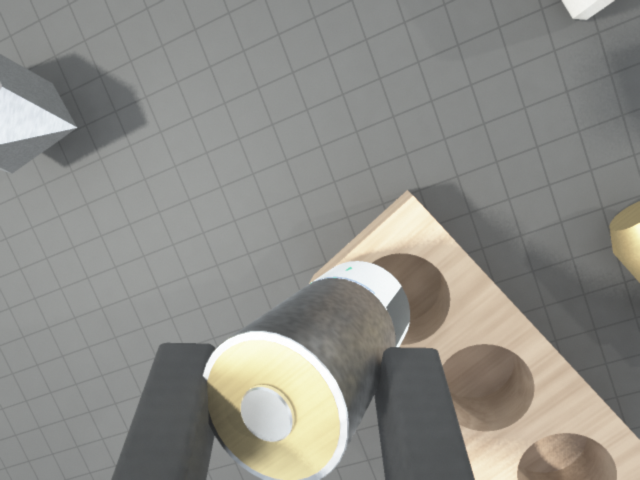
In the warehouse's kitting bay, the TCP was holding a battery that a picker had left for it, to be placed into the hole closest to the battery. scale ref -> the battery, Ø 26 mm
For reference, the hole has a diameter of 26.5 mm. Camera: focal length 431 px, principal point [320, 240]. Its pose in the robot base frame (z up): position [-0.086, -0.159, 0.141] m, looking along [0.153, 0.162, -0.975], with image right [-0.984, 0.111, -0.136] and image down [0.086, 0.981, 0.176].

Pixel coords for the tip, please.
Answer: [360, 309]

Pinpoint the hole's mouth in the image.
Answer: [401, 299]

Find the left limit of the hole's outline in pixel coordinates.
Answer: [353, 299]

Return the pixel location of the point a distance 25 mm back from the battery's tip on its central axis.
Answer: [326, 347]

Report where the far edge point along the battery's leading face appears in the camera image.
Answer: [361, 355]

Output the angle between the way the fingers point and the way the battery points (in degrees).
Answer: 34.2

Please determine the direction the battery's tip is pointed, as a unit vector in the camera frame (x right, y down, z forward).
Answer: [0.37, -0.17, 0.91]

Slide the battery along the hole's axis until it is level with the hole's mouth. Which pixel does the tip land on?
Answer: [361, 299]

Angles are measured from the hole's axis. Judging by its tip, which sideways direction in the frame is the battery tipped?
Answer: Right

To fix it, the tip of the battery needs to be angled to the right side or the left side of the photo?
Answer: It needs to be angled to the left side.

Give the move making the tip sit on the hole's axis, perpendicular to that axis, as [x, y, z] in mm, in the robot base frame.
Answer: [-10.8, 0.9, 0.0]

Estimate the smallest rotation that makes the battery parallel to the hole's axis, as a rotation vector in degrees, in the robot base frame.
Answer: [-1, -14, 0]

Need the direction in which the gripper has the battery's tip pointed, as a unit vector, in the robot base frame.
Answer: [-0.24, 0.02, -0.97]

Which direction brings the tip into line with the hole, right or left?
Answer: Right

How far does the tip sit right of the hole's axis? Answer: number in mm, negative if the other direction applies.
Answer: -11
